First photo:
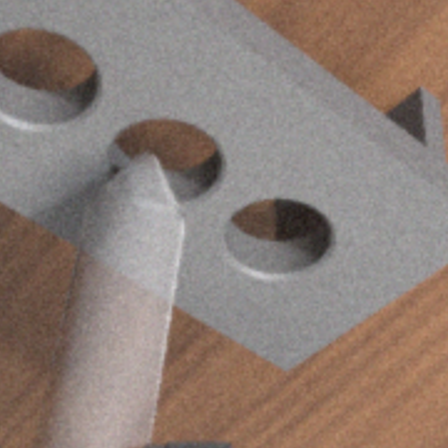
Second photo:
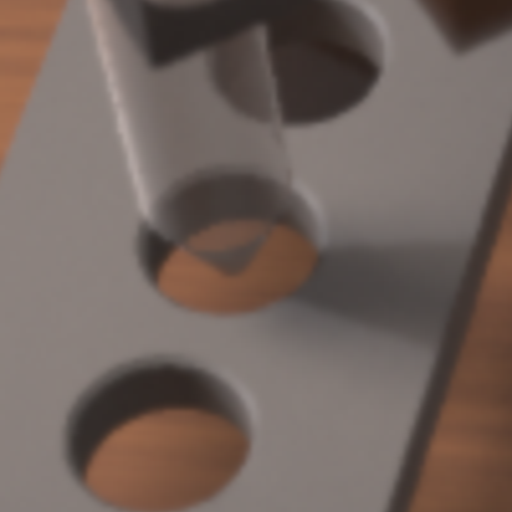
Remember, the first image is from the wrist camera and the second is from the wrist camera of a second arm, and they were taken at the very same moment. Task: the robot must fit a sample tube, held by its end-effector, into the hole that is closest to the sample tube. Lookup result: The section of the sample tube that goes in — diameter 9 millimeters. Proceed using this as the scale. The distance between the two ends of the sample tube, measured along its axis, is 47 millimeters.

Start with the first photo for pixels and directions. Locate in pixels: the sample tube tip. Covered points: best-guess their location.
(146, 161)

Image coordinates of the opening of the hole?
(164, 166)

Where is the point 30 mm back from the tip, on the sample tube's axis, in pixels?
(99, 410)

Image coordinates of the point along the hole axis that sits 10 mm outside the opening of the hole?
(160, 243)

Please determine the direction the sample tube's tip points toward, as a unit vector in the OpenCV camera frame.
[0.08, -0.80, 0.60]

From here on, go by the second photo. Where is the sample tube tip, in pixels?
(232, 260)

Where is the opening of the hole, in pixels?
(231, 238)

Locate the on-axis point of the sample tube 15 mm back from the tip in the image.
(199, 117)

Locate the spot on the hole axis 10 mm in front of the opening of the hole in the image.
(209, 133)

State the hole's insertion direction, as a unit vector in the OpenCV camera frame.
[0.02, 0.48, 0.88]

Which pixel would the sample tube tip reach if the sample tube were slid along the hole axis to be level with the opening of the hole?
(232, 263)

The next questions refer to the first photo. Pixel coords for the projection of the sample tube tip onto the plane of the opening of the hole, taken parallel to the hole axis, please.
(146, 159)

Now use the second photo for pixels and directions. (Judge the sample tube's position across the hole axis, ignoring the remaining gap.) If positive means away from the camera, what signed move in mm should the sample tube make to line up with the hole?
+2 mm

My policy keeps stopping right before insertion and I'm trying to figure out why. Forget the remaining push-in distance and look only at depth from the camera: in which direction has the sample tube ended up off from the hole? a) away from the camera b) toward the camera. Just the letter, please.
b

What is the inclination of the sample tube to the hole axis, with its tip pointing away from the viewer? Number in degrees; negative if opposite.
5

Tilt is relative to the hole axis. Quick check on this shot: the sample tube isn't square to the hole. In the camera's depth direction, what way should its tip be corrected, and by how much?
Toward the camera, 5°
